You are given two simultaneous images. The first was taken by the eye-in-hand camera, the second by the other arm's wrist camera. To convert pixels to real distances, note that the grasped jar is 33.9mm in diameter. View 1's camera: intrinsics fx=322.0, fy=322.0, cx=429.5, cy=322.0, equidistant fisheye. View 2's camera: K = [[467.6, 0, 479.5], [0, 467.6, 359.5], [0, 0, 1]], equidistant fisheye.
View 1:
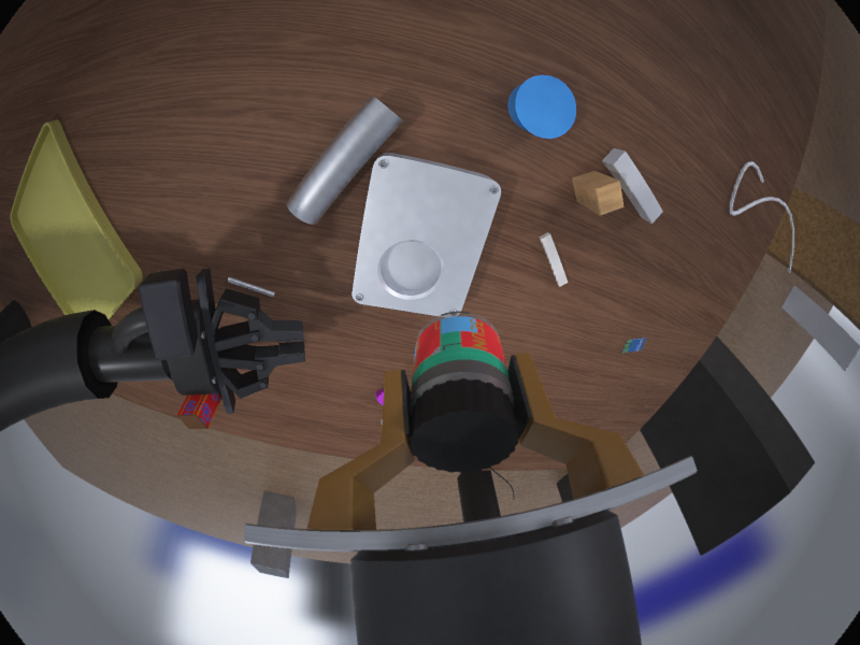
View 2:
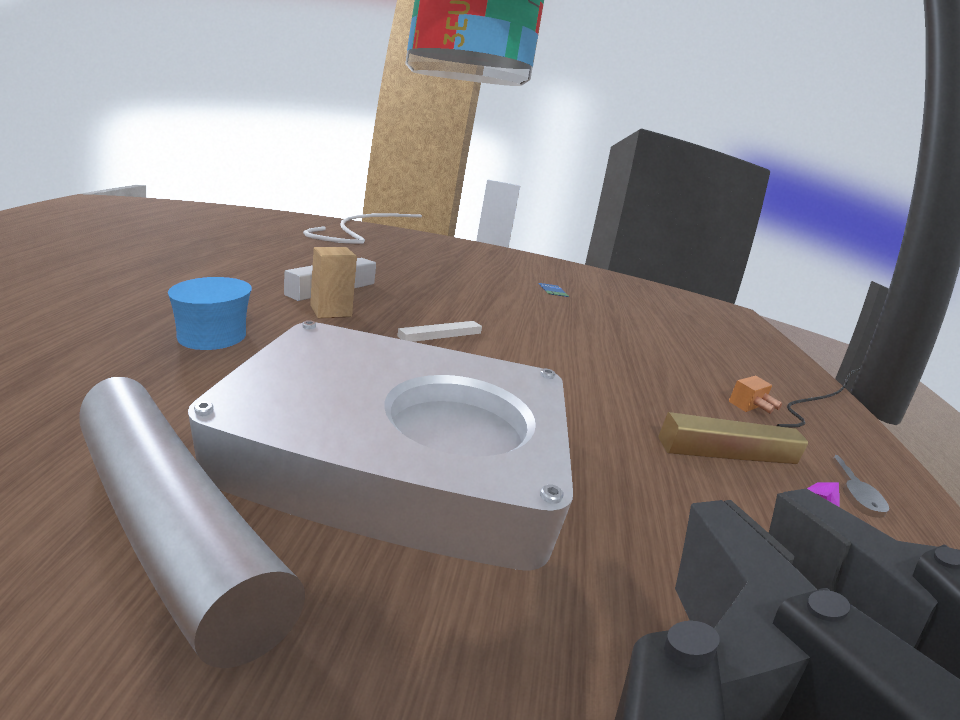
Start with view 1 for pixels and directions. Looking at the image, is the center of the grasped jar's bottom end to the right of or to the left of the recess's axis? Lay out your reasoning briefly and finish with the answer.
Leading end at (457, 344), recess at (411, 271)
Gap along the axis ≈ 91.5 mm
Pushed straight in, it lands at (436, 254)
Its miss has a component of 27.3 px to the right
Scale that way ≈ 1.54 px/mm
Offset = 27.3 / 1.54 = 17.7 mm
=> right

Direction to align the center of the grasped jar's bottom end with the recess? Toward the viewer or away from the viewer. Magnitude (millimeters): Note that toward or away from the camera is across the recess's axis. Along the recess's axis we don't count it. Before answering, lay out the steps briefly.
View 1: leading end at (457, 344), recess at (411, 271)
View 2: leading end at (467, 77), recess at (460, 410)
Let g be the gap along the axis, d the offset away from view 1's camera, and s the offset to the right in view 1
s ≈ 17.8 mm
In view 1 it looks 30.6 mm out along the axis: 0.44 g + 0.89 d - 0.08 s = 30.6
In view 2 it looks 86.2 mm out along the axis: 0.86 g + 0.15 d + 0.48 s = 86.2
Solving: g = 92.0 mm, d = -9.5 mm
=> away, 9.5 mm

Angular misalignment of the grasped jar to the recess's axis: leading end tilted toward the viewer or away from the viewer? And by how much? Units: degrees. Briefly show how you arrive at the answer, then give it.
If it were straight, the grasped jar would be seen about 41° from end-on
It's seen about 37° from end-on
Its back end leans 41 - 37 = 4° toward the viewer, so its leading end points away from the viewer
=> away, 4°
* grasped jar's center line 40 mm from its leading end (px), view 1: (463, 421)
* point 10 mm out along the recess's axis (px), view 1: (411, 278)
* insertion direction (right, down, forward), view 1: [-0.08, -0.58, 0.81]
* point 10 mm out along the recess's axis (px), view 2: (466, 379)
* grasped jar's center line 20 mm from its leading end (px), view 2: (477, 9)
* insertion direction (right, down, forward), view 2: [-0.17, 0.90, 0.40]
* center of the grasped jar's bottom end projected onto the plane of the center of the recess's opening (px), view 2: (419, 380)

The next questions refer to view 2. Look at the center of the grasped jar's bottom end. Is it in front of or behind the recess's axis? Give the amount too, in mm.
behind, 14.9 mm

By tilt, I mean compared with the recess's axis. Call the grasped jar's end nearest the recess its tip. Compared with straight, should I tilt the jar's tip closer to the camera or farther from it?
Closer to the camera.

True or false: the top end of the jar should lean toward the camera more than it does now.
False
